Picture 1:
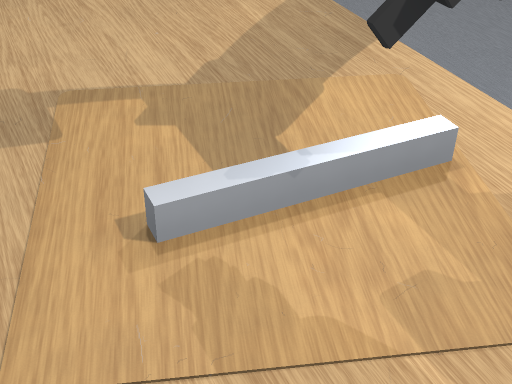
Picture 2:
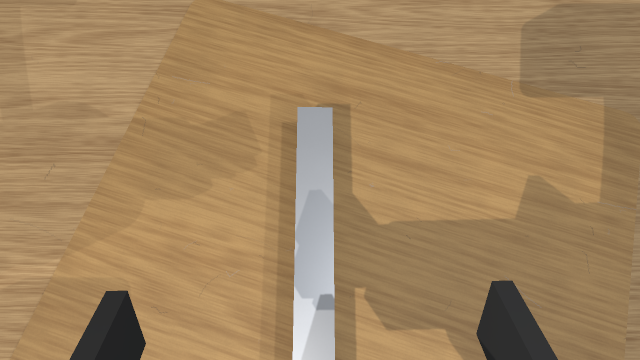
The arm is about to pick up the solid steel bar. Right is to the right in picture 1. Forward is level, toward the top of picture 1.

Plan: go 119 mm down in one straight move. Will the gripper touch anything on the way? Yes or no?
Yes
